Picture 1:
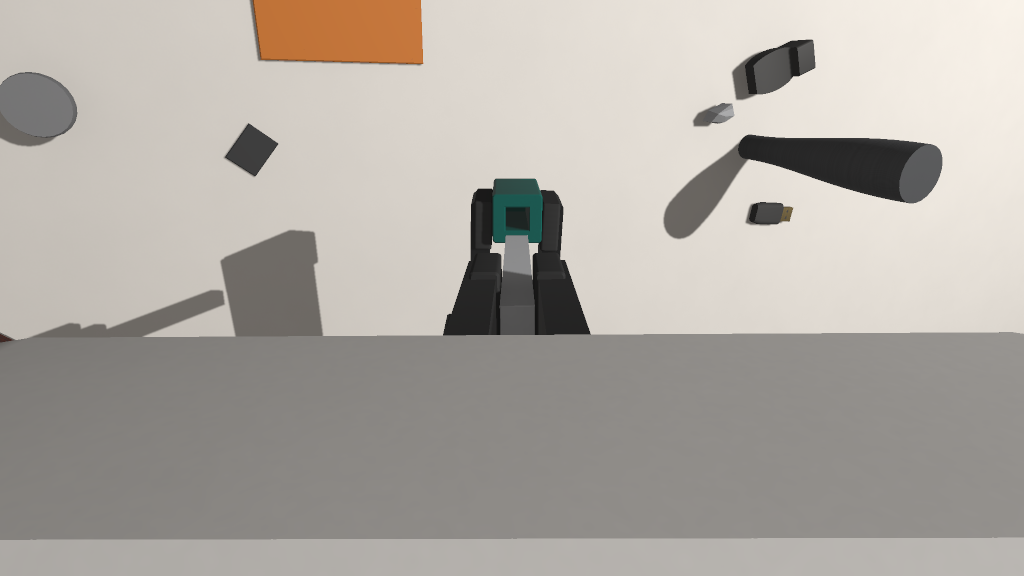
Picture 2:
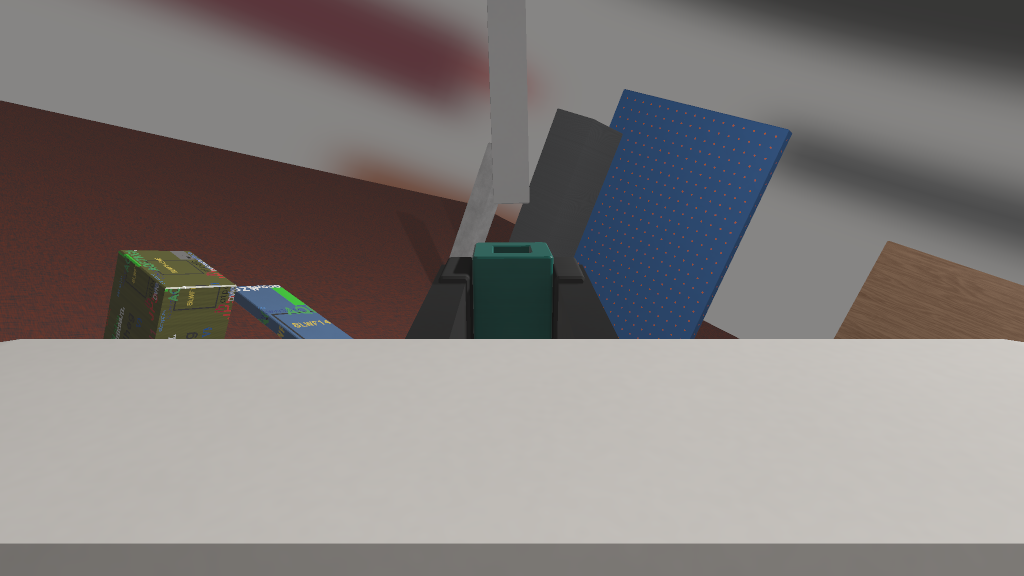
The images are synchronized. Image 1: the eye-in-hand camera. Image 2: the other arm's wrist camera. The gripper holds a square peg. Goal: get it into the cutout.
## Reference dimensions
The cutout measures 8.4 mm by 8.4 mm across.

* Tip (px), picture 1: x=516, y=245
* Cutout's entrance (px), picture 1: x=517, y=219
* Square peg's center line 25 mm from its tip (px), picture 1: x=517, y=265
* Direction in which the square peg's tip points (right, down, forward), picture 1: [0.01, -0.30, 0.95]
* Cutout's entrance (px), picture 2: x=511, y=248
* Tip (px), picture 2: x=510, y=202
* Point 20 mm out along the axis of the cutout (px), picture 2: x=511, y=158
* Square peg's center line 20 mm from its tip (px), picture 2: x=508, y=103
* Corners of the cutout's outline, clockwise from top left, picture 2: x=493, y=245, x=529, y=245, x=531, y=252, x=493, y=252
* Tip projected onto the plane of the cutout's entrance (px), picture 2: x=511, y=254
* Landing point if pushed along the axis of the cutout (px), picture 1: x=516, y=237
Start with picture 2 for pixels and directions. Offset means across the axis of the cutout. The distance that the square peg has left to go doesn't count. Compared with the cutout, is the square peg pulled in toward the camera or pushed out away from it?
Pulled in
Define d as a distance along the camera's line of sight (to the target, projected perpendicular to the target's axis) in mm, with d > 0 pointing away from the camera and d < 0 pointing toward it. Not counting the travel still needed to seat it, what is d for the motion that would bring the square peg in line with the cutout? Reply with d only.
6.5
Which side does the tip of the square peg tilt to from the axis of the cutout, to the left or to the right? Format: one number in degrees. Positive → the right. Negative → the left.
+1
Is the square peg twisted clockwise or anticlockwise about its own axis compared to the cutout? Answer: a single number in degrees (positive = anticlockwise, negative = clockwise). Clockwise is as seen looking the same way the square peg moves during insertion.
+1
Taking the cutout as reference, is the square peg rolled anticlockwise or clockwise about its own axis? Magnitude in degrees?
1° anticlockwise
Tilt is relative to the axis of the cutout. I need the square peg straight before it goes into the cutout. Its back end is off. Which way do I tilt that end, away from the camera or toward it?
Toward the camera.
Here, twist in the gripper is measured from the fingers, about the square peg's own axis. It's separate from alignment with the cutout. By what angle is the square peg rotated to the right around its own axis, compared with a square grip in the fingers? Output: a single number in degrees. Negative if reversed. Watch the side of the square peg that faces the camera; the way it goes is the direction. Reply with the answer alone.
0
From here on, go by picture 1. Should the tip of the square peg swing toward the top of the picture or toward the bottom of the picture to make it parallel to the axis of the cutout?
Up
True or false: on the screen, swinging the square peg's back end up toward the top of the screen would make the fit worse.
True
